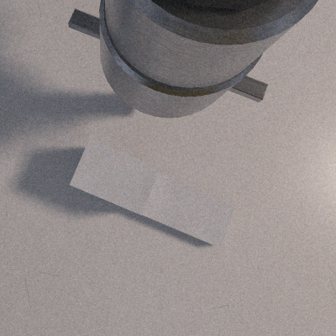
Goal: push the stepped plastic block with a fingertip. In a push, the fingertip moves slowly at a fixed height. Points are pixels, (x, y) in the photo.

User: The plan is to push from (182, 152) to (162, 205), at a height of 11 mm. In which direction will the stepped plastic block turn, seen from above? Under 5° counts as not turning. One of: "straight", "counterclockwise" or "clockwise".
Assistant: clockwise
